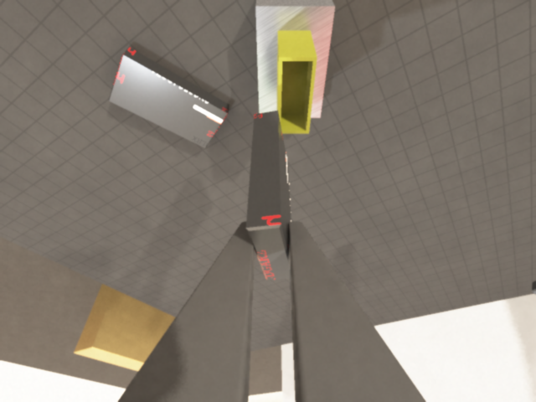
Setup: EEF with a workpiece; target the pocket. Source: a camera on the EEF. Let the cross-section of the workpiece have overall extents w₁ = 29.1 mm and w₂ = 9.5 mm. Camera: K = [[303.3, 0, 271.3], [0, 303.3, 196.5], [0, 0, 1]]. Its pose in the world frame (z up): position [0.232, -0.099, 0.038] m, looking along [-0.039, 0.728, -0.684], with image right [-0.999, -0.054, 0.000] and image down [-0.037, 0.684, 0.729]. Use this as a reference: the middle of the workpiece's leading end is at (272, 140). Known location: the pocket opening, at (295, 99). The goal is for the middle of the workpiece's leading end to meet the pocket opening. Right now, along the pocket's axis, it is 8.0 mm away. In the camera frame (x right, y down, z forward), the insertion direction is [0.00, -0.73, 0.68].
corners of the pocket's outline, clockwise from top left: (282, 60), (313, 60), (306, 131), (280, 131)
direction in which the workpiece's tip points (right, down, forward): [0.00, -0.73, 0.68]
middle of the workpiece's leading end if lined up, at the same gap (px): (296, 109)
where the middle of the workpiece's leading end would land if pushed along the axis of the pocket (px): (272, 130)

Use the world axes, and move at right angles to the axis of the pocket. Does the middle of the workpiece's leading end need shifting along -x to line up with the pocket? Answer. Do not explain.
yes

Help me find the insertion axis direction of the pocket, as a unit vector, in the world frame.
[0.00, 0.00, -1.00]

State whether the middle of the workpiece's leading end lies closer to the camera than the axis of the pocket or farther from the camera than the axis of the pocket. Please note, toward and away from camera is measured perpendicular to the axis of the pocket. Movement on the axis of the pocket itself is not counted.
farther

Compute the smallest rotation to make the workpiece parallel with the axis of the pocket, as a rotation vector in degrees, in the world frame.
[0, 0, 0]

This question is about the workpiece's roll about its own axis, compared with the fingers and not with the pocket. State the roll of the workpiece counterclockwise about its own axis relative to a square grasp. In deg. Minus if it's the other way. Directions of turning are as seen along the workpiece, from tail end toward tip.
10.1

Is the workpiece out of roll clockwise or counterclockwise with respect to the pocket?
counterclockwise

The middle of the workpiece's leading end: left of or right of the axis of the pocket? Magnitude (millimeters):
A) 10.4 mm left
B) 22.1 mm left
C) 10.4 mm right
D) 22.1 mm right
A

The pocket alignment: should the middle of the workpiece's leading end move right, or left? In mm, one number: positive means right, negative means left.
10.4
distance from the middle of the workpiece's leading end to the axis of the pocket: 17.7 mm
